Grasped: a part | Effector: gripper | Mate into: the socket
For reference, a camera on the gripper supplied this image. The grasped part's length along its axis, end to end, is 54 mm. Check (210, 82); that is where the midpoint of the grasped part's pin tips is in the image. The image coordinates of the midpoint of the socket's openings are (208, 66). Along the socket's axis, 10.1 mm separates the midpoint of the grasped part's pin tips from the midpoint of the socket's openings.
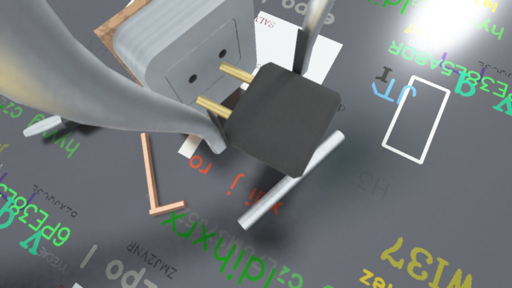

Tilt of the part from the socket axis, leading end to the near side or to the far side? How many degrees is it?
near side, 4.6°
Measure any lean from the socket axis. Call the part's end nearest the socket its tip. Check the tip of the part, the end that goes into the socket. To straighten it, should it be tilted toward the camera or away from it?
Away from it
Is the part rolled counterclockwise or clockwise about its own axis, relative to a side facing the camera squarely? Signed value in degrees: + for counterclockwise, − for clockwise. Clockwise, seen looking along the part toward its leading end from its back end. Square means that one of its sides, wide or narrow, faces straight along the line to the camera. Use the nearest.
-22.1
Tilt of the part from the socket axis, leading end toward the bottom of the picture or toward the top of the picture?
down
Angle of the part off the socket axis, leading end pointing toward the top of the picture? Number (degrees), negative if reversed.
-14.8
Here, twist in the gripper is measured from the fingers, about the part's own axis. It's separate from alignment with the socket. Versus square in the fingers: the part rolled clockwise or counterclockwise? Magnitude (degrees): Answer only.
0.0°
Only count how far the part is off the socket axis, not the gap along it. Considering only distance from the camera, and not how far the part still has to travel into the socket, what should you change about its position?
Move it farther from the camera
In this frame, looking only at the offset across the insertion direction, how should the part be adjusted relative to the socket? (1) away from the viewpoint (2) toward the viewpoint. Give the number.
1
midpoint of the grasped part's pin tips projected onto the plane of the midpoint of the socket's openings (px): (195, 68)
